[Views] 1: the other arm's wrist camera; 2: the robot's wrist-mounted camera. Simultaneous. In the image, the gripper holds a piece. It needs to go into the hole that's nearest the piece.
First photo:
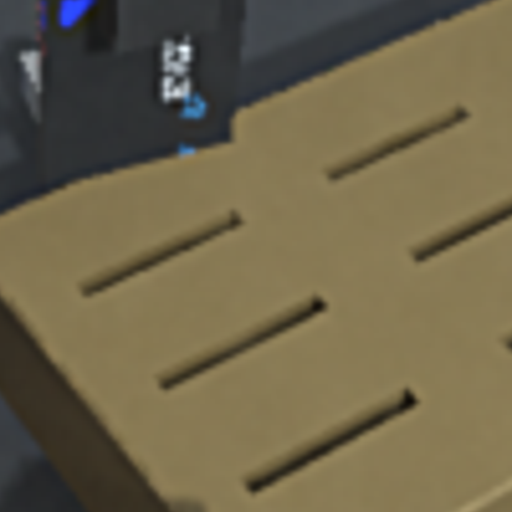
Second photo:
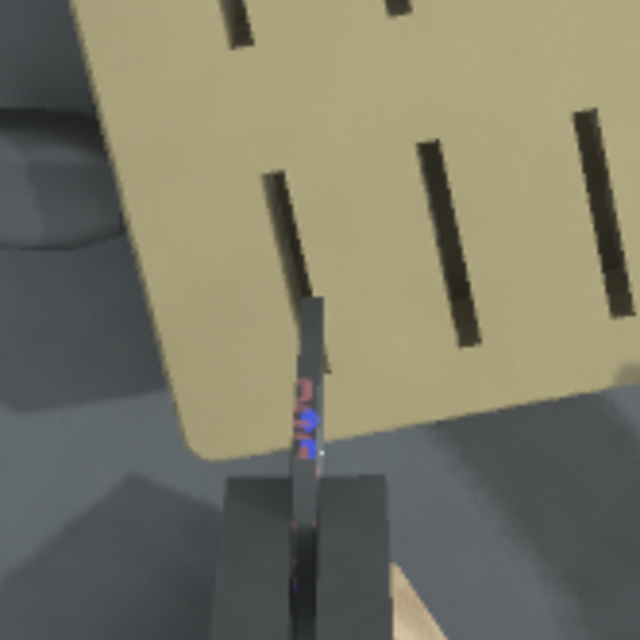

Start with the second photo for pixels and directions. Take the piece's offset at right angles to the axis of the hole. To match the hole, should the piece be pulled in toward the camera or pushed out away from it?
Pulled in
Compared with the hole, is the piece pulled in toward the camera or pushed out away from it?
Pushed out
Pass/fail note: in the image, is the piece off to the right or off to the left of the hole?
Off to the right
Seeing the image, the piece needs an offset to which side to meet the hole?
The left
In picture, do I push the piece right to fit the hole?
No
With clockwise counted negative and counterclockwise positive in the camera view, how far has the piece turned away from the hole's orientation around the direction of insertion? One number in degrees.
-12°
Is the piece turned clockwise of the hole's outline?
Yes.
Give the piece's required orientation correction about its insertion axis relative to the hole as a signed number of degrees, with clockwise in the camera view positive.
-12°
